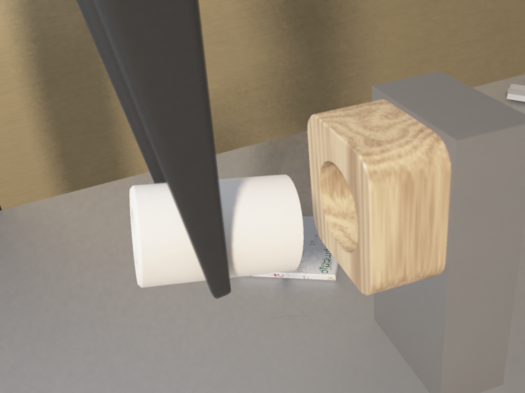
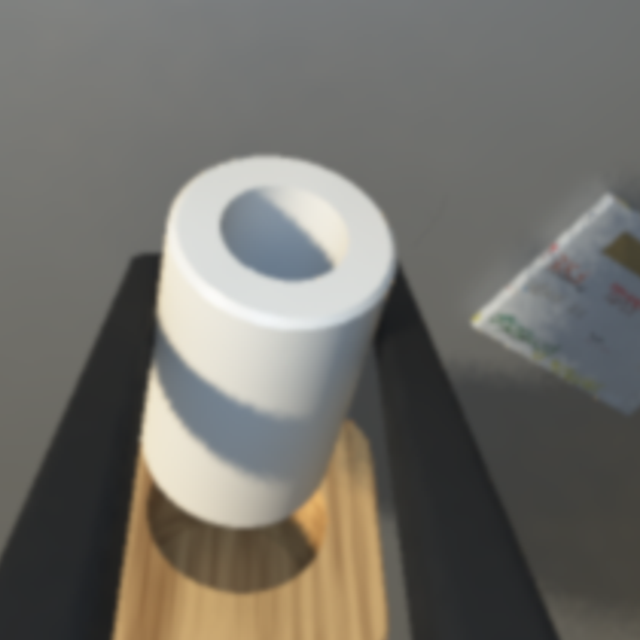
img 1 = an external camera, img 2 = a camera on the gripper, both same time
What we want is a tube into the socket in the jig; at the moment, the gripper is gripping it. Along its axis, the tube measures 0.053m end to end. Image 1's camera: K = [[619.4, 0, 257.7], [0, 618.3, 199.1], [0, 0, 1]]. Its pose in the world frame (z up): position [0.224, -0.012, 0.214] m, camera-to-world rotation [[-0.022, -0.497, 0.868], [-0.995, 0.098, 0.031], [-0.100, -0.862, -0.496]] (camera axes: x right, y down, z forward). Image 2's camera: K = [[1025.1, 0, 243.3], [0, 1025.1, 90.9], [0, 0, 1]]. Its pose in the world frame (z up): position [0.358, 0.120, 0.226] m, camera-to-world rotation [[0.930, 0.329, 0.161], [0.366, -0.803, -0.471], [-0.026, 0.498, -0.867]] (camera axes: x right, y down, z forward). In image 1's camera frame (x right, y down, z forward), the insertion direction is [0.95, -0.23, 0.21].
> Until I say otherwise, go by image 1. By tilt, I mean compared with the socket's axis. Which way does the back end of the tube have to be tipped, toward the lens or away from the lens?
Away from the lens
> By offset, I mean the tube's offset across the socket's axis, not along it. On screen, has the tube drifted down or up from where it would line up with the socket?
Down
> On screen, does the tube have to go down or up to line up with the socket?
Up
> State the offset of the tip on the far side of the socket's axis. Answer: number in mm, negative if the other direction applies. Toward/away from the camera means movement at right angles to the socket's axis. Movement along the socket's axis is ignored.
-1
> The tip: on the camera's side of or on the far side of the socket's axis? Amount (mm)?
1 mm to the camera's side
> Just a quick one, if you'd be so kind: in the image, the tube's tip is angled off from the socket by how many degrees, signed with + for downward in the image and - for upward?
+9°
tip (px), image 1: [287, 222]
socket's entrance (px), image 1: [337, 207]
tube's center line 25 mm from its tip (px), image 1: [217, 229]
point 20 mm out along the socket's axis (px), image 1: [285, 220]
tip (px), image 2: [237, 436]
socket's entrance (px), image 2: [237, 509]
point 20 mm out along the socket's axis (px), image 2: [246, 435]
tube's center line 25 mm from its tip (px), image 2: [257, 348]
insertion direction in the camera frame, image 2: [-0.09, 0.86, 0.50]
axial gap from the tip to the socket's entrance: 20 mm
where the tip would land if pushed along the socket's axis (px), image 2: [227, 509]
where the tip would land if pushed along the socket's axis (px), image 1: [339, 209]
